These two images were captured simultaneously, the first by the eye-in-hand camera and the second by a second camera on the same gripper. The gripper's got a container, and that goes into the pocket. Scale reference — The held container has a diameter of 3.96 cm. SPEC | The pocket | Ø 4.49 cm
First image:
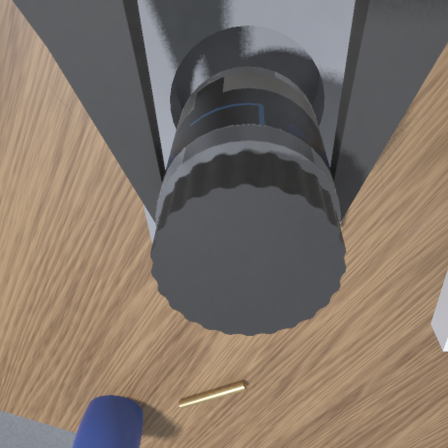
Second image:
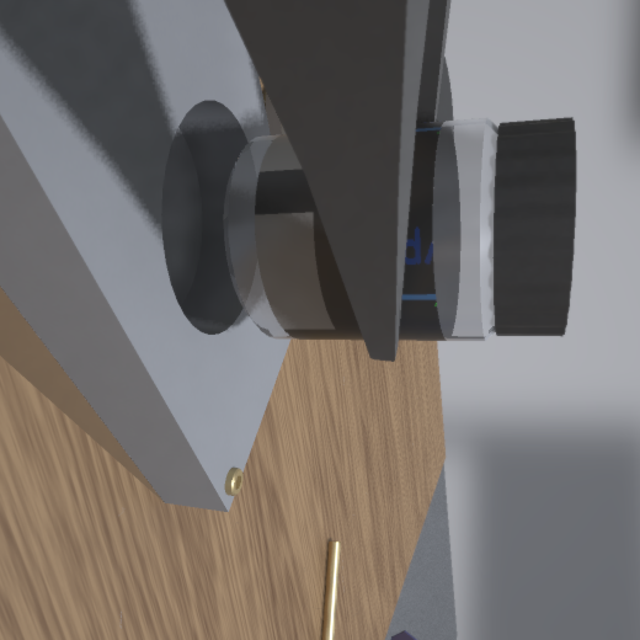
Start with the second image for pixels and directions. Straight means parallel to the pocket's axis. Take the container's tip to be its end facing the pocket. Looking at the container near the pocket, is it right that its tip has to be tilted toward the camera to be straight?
Yes

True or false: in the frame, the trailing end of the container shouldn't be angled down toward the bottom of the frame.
False

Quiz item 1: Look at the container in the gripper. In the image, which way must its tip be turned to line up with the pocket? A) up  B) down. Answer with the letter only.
A

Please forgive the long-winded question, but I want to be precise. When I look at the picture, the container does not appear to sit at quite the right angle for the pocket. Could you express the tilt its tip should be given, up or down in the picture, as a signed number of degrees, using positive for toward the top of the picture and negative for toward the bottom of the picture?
+6°

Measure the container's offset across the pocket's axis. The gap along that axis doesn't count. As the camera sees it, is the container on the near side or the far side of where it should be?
the far side

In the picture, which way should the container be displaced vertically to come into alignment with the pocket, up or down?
Up
